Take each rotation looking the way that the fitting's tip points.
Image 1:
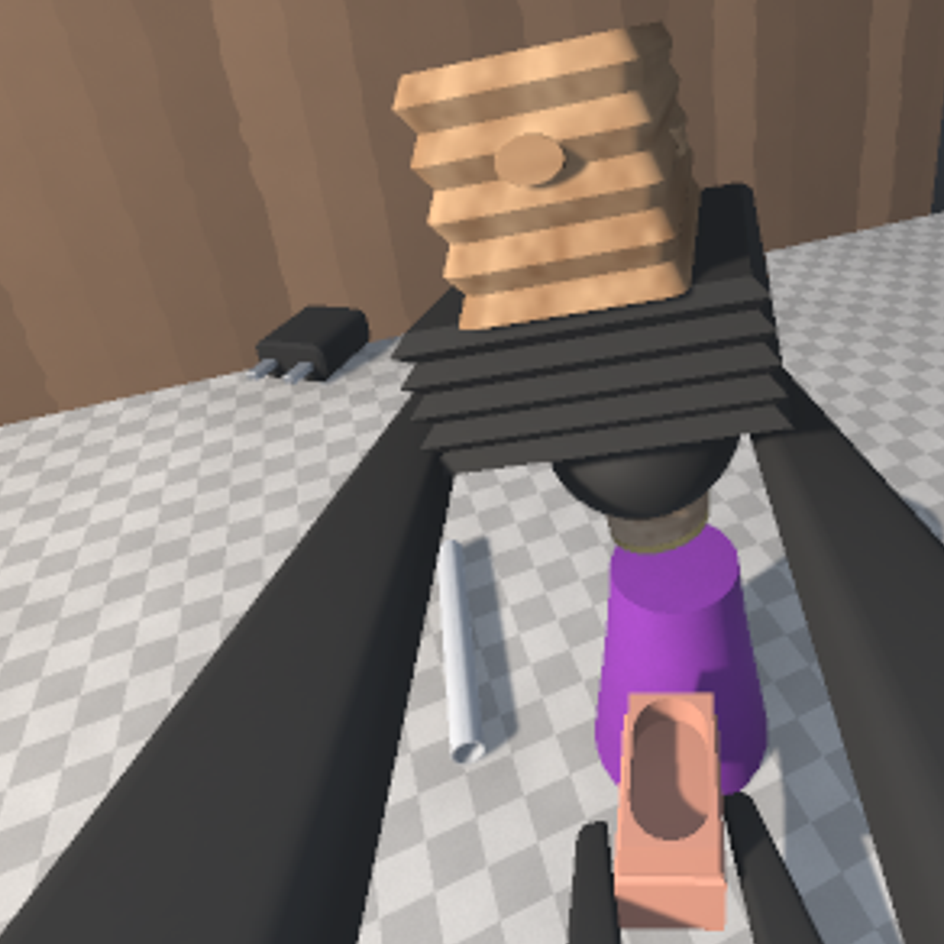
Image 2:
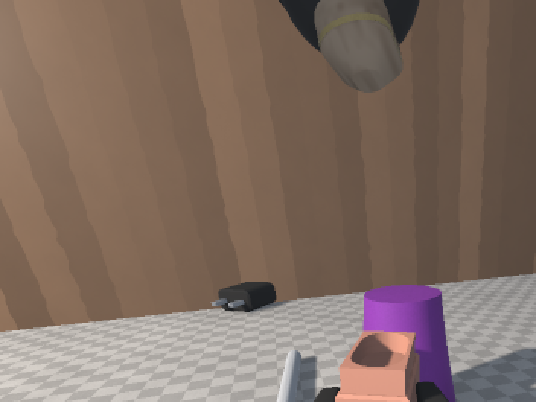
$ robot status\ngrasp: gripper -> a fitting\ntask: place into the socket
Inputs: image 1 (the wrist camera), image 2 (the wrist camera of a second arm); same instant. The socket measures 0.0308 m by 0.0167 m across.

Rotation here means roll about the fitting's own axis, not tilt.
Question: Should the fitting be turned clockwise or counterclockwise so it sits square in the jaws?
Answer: Counterclockwise
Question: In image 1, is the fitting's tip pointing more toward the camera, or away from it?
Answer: Away
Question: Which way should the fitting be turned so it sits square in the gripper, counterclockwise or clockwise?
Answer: Counterclockwise
